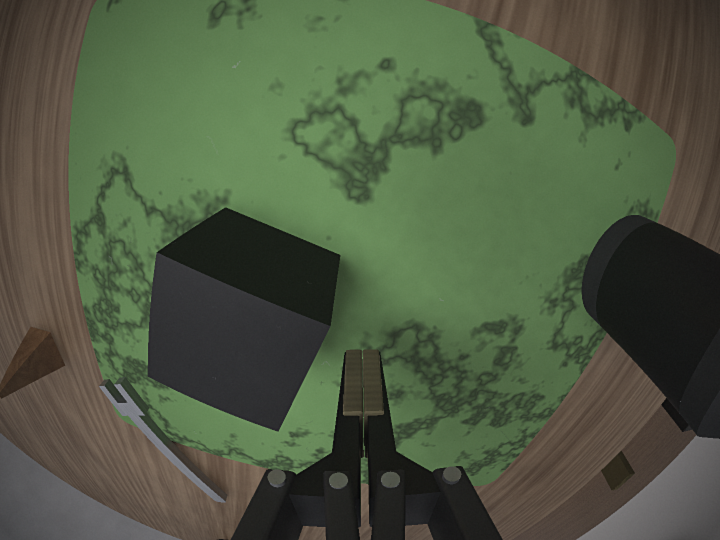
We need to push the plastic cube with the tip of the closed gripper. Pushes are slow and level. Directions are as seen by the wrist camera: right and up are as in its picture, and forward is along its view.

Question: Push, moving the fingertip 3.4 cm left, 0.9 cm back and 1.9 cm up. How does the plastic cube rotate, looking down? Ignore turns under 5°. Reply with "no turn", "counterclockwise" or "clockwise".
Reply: counterclockwise

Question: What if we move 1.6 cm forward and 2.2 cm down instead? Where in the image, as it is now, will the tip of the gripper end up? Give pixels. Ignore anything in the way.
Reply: (362, 408)

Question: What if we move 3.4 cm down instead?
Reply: (362, 447)

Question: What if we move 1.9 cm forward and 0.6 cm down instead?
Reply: (362, 372)

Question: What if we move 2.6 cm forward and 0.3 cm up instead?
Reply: (362, 351)

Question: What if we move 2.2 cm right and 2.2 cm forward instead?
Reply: (409, 358)

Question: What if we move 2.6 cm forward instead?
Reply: (362, 357)
